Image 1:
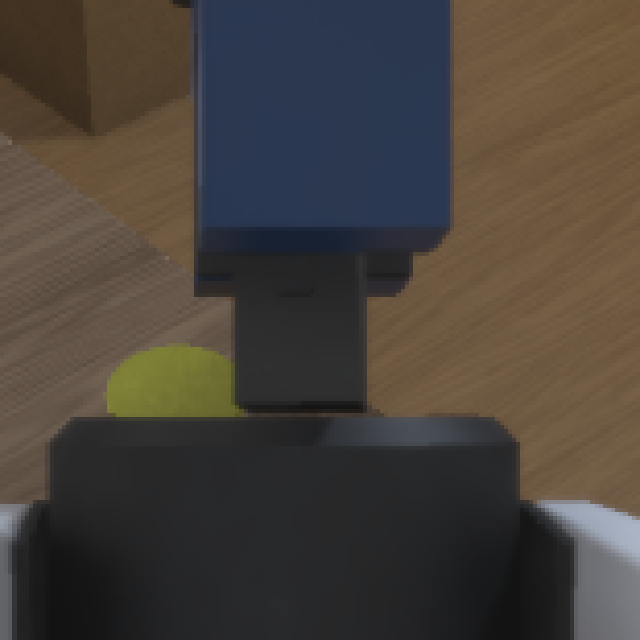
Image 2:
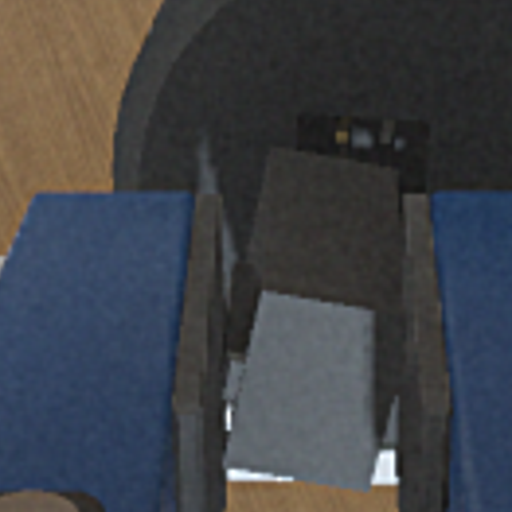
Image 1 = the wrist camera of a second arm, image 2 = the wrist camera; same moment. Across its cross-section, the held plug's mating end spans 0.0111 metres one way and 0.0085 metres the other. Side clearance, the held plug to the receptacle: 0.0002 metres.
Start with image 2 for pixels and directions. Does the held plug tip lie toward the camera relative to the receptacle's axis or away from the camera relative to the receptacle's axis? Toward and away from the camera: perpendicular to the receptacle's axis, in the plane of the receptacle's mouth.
Away

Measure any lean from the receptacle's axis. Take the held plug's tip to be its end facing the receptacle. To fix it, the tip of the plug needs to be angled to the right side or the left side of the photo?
It needs to be angled to the right side.

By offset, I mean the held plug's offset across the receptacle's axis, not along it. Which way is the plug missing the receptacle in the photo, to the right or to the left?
It's missing it to the left.

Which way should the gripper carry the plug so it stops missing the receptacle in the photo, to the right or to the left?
It should carry it to the right.
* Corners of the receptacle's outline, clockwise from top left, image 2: (297, 113), (429, 121), (421, 270), (294, 261)
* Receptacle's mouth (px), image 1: (273, 417)
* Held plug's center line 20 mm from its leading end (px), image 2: (317, 385)

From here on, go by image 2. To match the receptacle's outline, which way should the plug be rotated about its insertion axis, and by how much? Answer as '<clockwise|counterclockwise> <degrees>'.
counterclockwise 10
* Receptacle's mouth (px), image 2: (360, 193)

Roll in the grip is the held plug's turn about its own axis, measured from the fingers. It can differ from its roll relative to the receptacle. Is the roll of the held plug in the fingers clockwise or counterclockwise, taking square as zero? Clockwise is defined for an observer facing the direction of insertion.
Clockwise
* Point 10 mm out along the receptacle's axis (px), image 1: (273, 307)
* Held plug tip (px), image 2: (316, 226)
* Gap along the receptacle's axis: 0.6 mm
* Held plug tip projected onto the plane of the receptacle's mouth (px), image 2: (317, 222)
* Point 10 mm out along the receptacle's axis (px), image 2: (348, 264)
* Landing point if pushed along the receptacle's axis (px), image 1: (302, 417)
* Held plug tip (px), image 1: (302, 409)
